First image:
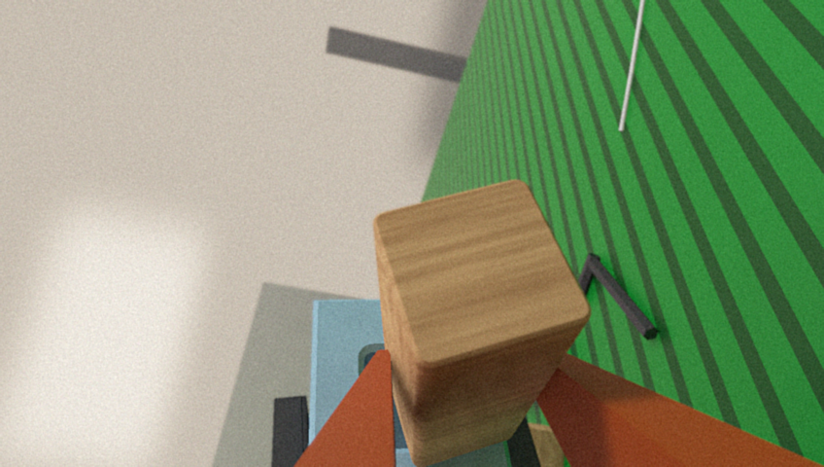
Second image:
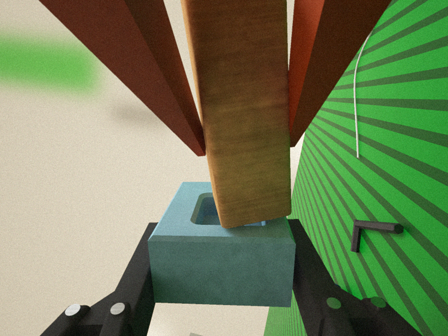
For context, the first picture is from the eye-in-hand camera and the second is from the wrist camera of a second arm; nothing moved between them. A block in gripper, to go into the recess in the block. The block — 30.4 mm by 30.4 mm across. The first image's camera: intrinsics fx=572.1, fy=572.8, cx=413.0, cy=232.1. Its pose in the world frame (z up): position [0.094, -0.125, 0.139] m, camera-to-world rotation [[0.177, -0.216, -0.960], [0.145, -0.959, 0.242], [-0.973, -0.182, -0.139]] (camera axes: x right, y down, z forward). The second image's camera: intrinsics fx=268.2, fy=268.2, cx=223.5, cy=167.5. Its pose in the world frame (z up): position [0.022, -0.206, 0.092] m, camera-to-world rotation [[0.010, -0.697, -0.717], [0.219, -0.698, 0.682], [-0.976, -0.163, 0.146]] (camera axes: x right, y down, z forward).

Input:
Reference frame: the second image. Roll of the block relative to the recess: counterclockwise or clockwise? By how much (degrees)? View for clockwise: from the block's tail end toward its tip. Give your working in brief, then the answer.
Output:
Across its tip, its midline runs from (218, 210) to (279, 197)
Matched to the recess, that would run from (218, 206) to (280, 201)
So it's rolled about 13° counterclockwise
Answer: Counterclockwise, 13 deg
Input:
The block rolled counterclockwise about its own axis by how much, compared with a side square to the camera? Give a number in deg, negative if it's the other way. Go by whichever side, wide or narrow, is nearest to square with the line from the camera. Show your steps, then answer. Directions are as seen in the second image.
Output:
Across its tip, its midline runs from (218, 210) to (279, 197)
Square to the camera, that would run from (218, 206) to (280, 201)
So it's rolled about 11° counterclockwise
Answer: 11
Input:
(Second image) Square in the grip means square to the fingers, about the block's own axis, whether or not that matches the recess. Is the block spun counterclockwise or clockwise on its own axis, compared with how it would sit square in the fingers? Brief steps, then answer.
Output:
Across its tip, its midline runs from (218, 210) to (279, 197)
Square in the fingers, that would run from (218, 206) to (280, 201)
So it's rolled about 13° counterclockwise
Answer: Counterclockwise
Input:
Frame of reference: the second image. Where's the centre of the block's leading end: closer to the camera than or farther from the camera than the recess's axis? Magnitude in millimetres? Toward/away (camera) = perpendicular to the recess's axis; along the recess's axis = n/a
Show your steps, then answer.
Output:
The second image: tip at (249, 203), recess at (231, 206)
The first image: tip at (448, 402), recess at (416, 393)
Let g be the gap along the axis, d the offset away from the second image's camera, and s the offset to the right in the second image
s ≈ 8.6 mm
In the second image it looks 1.3 mm out along the axis: 0.9 g + 0.44 d - 0.02 s = 1.3
In the first image it looks -0.1 mm out along the axis: 0.43 g + 0.86 d + 0.27 s = -0.1
Solving: g = 4.0 mm, d = -4.8 mm
Answer: Closer, 4.8 mm
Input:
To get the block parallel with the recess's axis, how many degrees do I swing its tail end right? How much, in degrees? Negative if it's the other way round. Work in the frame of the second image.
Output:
6
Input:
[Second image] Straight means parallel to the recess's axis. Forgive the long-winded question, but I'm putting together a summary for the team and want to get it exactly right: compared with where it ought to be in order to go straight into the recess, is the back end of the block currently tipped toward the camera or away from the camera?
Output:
Toward
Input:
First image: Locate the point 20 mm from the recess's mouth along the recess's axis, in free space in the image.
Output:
(424, 362)
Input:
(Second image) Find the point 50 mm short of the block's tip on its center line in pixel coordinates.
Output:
(237, 94)
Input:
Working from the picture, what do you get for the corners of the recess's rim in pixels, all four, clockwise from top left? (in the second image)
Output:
(203, 193), (261, 194), (266, 223), (193, 222)
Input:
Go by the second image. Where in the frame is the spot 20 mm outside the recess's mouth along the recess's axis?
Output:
(230, 167)
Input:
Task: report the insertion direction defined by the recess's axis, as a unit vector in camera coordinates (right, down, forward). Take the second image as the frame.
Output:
[0.01, 0.95, 0.30]
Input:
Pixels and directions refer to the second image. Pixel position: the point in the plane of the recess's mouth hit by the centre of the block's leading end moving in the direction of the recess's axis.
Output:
(249, 211)
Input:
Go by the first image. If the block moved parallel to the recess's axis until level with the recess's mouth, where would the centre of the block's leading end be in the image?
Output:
(446, 407)
